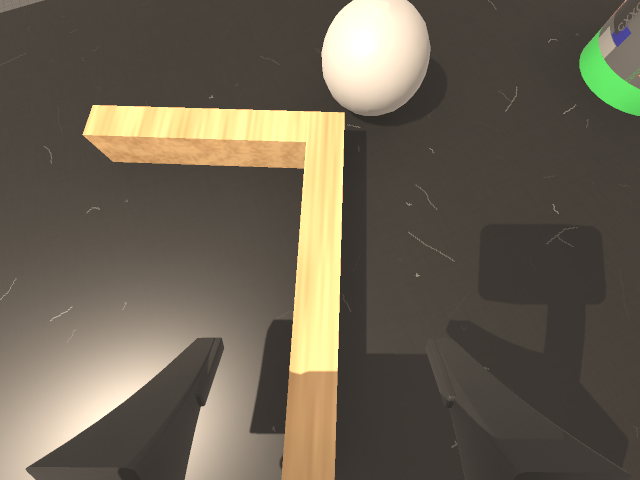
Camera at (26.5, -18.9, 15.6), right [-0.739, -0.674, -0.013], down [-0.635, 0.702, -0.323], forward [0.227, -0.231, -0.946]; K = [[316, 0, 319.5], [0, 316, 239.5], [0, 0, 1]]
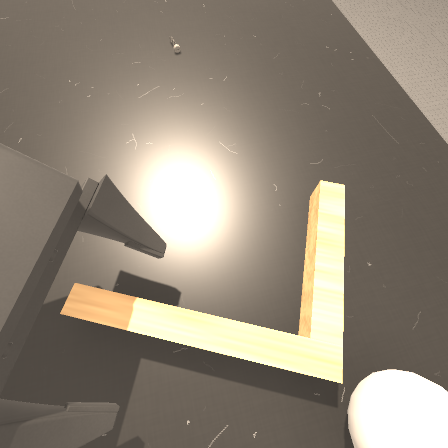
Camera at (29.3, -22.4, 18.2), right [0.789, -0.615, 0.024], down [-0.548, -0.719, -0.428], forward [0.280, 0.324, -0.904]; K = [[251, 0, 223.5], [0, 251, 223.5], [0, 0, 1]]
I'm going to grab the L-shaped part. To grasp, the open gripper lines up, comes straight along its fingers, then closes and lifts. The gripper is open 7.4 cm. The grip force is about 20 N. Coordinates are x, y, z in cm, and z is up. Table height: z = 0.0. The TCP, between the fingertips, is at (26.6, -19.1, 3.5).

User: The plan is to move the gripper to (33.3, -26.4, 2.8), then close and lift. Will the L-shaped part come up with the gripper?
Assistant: No.

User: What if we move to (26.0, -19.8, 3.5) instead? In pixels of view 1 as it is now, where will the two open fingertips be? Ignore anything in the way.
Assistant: (250, 338) and (452, 339)

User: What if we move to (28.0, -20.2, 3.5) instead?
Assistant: (220, 294) and (413, 295)
